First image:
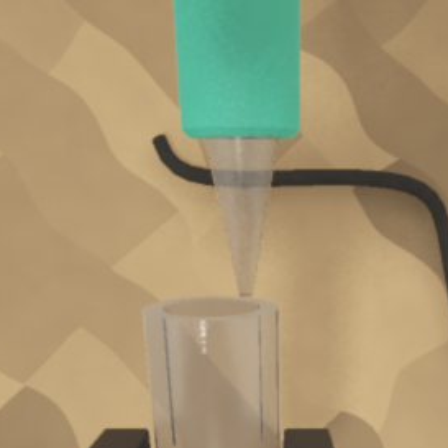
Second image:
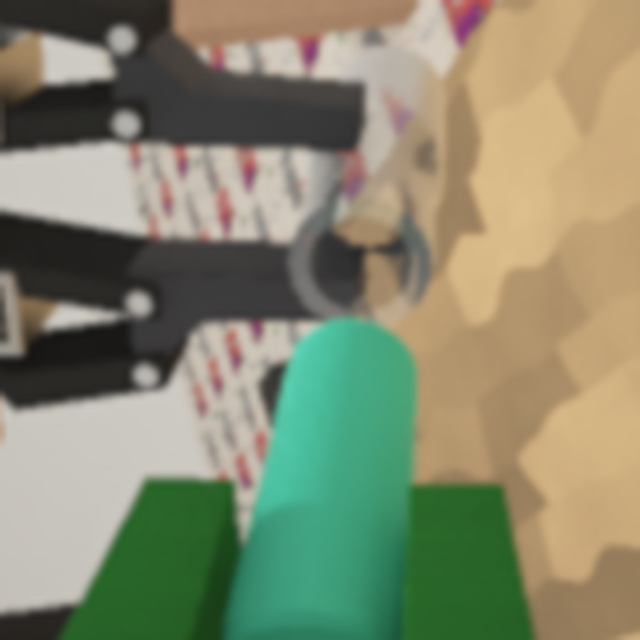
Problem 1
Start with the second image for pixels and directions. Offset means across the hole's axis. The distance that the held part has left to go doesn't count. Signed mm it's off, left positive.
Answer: -1 mm

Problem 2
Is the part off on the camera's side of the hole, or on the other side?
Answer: the other side

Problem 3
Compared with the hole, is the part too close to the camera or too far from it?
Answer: Too far

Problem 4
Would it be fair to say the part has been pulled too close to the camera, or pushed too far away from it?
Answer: pushed
